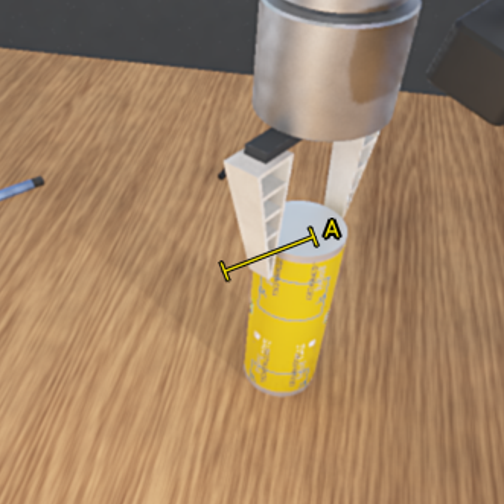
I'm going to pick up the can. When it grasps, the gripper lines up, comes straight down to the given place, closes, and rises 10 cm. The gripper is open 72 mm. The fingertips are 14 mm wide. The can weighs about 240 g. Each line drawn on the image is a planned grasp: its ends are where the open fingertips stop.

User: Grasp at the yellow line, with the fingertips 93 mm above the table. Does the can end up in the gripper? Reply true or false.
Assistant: false
